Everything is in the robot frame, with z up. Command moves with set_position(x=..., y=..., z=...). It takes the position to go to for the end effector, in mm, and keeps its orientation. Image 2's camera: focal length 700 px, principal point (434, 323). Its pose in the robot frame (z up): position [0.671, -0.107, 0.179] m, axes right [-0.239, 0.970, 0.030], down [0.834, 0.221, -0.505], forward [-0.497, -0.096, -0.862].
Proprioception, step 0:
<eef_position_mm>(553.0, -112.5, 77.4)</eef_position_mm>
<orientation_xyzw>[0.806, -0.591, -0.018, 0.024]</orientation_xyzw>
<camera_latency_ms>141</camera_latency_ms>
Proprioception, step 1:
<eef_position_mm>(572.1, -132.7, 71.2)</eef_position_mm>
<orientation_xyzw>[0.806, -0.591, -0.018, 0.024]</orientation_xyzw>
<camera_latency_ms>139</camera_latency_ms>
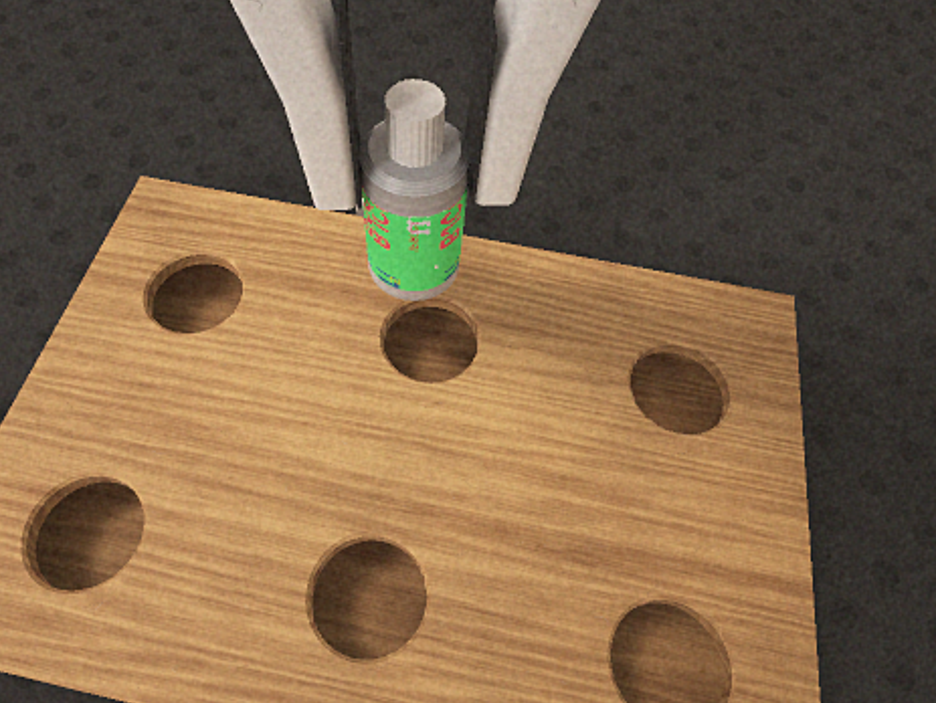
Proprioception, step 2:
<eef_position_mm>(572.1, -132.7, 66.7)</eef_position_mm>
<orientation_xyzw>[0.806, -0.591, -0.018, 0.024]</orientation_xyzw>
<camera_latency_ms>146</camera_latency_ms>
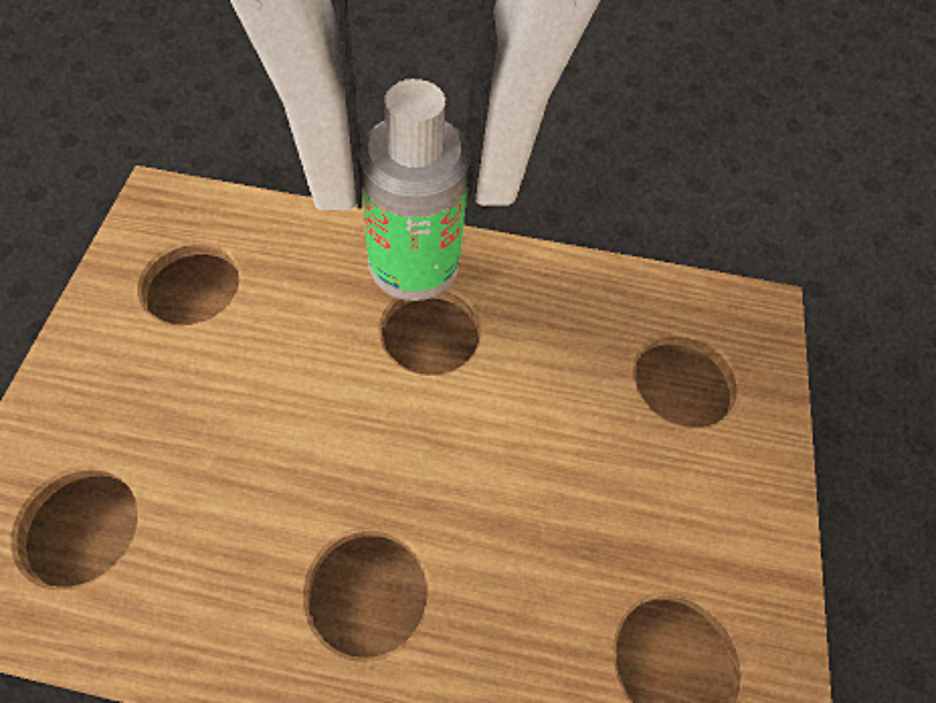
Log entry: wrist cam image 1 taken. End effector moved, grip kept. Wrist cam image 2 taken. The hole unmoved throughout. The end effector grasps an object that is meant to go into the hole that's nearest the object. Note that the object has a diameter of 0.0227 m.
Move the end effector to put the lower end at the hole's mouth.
set_position(x=582.2, y=-125.3, z=55.5)

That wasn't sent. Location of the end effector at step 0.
(553.0, -112.5, 77.4)
